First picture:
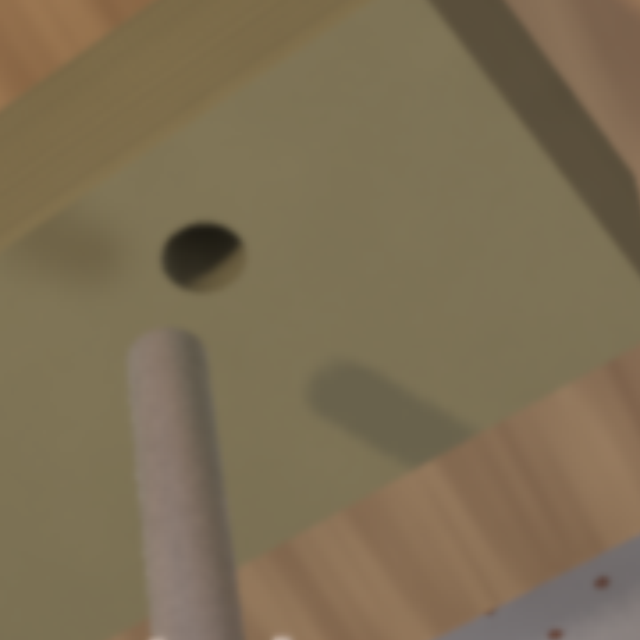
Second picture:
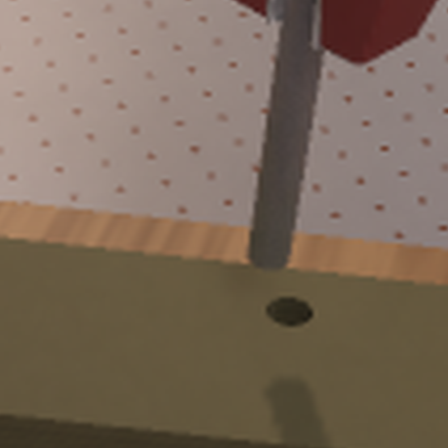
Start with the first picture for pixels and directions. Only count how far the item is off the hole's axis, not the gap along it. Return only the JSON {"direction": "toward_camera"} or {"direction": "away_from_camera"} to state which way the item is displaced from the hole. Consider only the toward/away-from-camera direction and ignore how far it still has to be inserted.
{"direction": "away_from_camera"}
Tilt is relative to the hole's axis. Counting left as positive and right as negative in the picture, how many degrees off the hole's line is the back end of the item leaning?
-3°
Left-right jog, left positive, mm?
-2.9 mm
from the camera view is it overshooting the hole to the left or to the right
to the left
